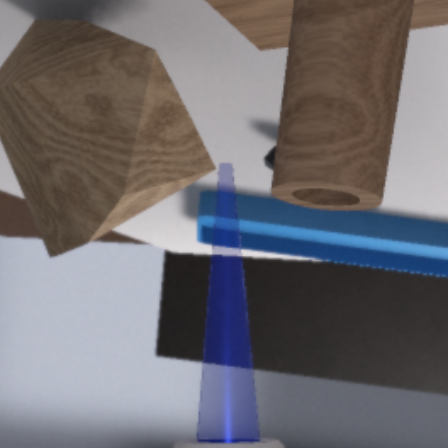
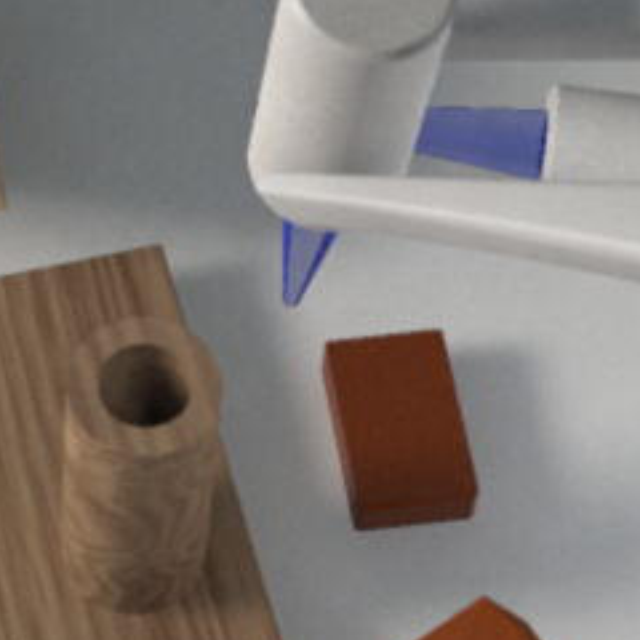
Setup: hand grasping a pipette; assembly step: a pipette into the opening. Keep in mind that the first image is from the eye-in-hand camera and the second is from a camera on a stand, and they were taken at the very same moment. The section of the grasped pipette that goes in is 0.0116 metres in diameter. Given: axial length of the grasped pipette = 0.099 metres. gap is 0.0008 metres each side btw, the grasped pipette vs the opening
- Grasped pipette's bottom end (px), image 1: (225, 164)
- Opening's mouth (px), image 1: (326, 197)
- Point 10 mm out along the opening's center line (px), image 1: (318, 251)
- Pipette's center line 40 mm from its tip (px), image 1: (228, 401)
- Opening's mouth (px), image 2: (144, 385)
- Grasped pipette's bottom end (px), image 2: (291, 299)
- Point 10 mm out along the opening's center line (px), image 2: (146, 349)
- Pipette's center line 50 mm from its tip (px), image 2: (328, 152)
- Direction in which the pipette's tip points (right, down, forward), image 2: [-0.03, 0.47, 0.88]
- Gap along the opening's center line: 0 mm
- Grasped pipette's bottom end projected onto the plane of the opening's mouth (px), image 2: (291, 300)
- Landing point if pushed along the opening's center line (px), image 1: (225, 162)

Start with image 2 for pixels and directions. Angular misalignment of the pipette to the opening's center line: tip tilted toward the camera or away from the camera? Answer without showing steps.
Away

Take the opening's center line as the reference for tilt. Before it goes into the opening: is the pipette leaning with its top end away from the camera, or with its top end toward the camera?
toward

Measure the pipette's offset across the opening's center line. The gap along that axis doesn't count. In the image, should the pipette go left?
Yes

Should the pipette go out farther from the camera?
No

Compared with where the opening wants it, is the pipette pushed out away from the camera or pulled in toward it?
Pushed out

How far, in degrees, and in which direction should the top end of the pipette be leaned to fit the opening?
2° to the left

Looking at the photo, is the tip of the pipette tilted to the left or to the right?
To the left.

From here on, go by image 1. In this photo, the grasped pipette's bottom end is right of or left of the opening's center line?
Left

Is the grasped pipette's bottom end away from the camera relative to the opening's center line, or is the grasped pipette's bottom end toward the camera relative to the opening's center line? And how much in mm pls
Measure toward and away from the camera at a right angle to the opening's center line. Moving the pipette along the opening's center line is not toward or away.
Toward, 16 mm

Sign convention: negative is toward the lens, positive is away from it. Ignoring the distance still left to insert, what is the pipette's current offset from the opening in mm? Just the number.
-16
